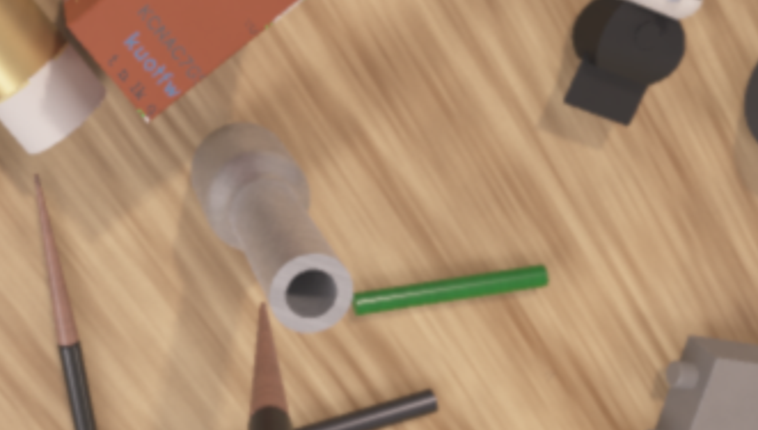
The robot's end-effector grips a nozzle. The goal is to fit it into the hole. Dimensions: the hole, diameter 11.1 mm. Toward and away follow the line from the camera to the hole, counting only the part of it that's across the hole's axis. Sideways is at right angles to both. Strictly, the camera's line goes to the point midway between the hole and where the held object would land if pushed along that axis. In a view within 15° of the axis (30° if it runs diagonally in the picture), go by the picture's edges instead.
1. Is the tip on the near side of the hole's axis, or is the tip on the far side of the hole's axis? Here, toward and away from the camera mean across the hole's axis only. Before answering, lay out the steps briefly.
Tip at (262,305), hole at (311,293)
Gap along the axis ≈ 16.1 mm
Pushed straight in, it lands at (248,273)
Its miss has a component of 47.6 px to the near side
Scale that way ≈ 4.43 px/mm
Offset = 47.6 / 4.43 = 10.7 mm
=> near side

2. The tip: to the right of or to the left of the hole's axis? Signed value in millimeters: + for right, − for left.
-9.5

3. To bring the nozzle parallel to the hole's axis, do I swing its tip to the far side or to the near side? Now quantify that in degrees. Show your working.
Tip at (262,305)
30 mm back along its center line: (266,368)
If it were straight, that would be at (296,378)
The difference has a component of 21.1 px to the near side
At about 5.37 px/mm, that's 21.1 / 5.37 = 3.9 mm
Its back end leans asin(3.9 / 30) = 7° that way, so its tip points to the far side
=> near side, 7 degrees

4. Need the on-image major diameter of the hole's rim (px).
54 px

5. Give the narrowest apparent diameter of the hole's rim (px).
48 px

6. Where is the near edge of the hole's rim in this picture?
(300,272)

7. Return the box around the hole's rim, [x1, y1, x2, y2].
[285, 268, 337, 318]

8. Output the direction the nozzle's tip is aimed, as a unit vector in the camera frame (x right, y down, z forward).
[0.03, -0.24, 0.97]

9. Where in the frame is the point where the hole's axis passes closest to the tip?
(330,326)

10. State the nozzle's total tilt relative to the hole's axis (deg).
10 degrees
